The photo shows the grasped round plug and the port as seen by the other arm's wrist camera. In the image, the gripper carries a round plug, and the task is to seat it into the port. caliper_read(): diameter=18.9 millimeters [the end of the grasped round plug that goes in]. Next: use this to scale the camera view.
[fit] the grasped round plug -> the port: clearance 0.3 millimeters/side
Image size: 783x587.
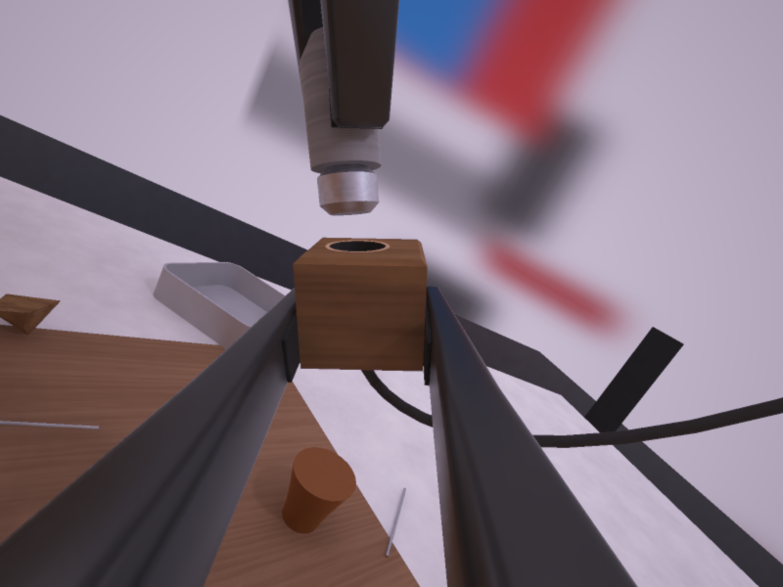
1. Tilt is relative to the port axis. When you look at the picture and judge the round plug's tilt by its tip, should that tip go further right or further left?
The tip should go further left.

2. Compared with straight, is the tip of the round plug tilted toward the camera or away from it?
The tip is tilted 10° toward the camera.

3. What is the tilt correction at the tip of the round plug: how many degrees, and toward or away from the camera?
10° away from the camera

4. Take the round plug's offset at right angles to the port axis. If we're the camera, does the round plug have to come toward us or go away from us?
away from us

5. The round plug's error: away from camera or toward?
Toward the camera.

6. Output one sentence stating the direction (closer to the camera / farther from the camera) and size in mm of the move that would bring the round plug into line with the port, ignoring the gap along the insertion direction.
Move it 5.7 mm farther from the camera.

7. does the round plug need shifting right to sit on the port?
yes
